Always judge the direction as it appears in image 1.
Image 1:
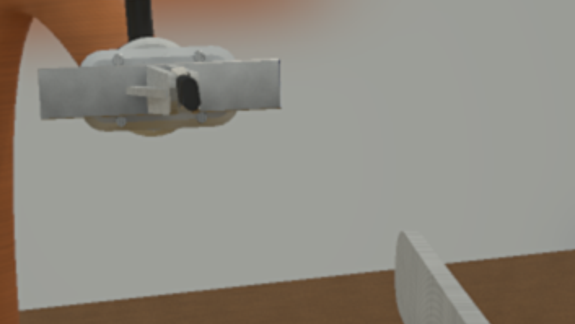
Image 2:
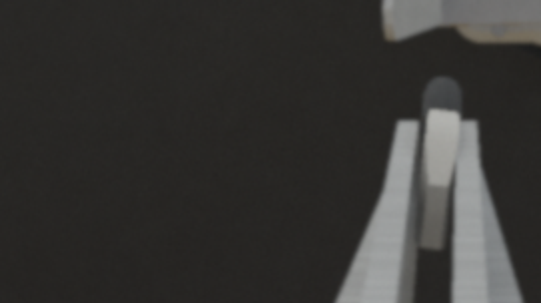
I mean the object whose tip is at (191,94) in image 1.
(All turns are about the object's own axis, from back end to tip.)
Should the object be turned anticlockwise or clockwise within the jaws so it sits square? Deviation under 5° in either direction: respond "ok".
clockwise
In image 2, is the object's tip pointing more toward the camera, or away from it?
away
